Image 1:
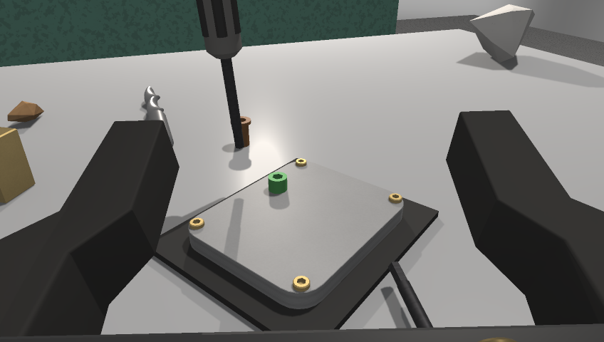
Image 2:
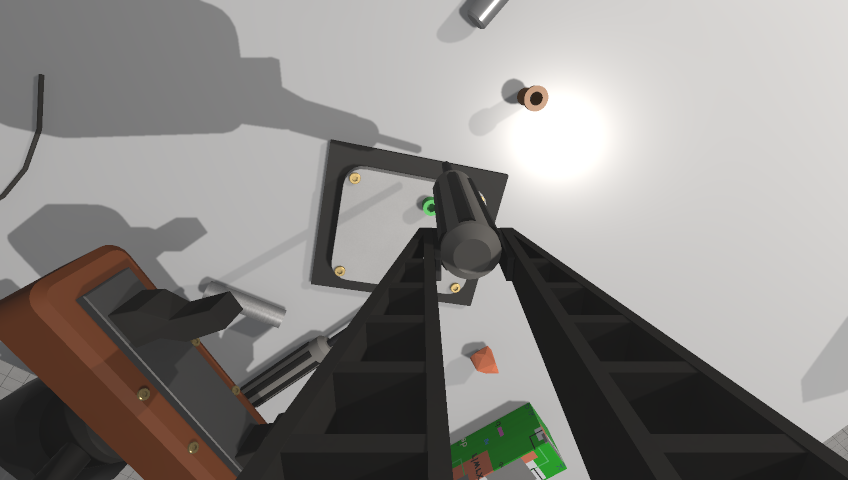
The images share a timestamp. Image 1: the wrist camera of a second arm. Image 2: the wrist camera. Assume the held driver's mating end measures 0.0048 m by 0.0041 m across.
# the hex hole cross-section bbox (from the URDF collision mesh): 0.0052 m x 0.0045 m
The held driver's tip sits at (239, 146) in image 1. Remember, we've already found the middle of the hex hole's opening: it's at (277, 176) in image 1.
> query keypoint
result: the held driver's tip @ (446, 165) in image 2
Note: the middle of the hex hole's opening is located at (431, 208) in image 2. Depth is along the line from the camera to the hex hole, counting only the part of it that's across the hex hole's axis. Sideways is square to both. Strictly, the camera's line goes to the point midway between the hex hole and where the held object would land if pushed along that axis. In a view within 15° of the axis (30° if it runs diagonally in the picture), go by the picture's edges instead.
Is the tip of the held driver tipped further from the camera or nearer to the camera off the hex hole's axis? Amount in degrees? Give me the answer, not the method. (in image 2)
further, 4°

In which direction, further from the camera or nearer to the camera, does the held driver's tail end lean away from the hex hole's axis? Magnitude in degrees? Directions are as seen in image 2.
nearer, 4°

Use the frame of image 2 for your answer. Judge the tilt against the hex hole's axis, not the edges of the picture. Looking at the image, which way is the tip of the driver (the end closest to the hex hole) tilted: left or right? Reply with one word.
right

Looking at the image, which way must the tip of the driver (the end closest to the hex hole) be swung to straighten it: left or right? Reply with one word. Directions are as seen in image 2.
left

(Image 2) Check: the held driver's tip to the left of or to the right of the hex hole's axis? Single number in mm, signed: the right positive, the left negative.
17

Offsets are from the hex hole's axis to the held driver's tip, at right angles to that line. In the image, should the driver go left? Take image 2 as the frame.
Yes

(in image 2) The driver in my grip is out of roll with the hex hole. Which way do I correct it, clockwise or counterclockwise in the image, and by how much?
Clockwise, by 12°.

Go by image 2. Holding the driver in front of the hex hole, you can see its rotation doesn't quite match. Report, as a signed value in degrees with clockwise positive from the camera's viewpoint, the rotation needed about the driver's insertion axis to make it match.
+12 degrees

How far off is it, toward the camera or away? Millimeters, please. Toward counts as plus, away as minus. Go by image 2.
+18 mm

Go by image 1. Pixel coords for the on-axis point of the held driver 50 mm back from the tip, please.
(223, 45)

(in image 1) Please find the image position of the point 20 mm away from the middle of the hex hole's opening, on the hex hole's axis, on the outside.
(276, 137)

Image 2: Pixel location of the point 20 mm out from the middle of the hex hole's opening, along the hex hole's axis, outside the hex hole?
(436, 220)

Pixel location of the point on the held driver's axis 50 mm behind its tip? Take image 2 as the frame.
(453, 190)

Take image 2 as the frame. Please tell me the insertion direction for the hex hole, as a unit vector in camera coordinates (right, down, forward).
[-0.10, -0.38, 0.92]

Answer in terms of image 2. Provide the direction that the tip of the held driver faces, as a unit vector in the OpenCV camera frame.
[0.00, -0.36, 0.93]

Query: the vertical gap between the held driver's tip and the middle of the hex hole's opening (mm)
7 mm

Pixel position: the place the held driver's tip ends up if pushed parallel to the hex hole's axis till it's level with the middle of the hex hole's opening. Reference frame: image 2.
(443, 162)

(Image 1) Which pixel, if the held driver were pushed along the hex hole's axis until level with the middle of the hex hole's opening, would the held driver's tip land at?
(240, 159)
